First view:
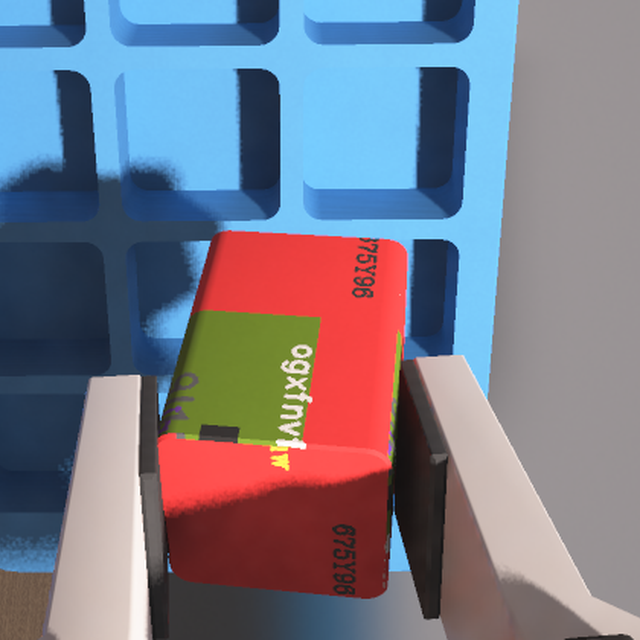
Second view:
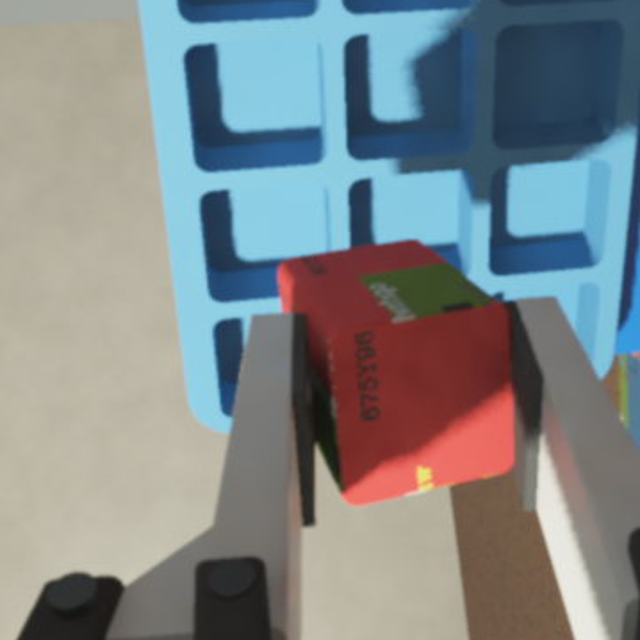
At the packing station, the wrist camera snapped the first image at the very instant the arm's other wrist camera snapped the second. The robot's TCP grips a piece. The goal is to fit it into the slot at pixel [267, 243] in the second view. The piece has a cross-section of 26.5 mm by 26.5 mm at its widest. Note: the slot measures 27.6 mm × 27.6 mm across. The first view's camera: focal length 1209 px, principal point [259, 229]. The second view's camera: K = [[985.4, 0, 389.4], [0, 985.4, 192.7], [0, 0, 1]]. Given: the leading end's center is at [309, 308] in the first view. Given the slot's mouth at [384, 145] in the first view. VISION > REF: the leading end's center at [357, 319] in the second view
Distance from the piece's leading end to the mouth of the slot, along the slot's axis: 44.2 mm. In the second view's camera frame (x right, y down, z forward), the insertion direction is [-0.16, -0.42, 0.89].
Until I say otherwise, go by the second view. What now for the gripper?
Tilt the piece's rear end 9° left and 12° to the far side, pivoting on its leading end. Shift the piece 14.5 mm left and 5.6 mm to the far side. Then push it straight in.
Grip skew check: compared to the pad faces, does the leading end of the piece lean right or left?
Left
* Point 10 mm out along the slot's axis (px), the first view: [389, 167]
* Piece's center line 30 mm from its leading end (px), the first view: [282, 473]
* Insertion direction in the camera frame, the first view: [0.01, -0.42, 0.91]
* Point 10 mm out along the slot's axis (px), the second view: [270, 266]
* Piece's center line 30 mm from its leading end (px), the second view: [410, 384]
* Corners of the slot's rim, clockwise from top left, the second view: [196, 191], [328, 180], [333, 292], [208, 304]
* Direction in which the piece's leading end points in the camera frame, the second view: [-0.29, -0.20, 0.94]
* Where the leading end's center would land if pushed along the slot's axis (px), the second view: [330, 209]
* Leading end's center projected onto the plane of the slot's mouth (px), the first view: [302, 184]
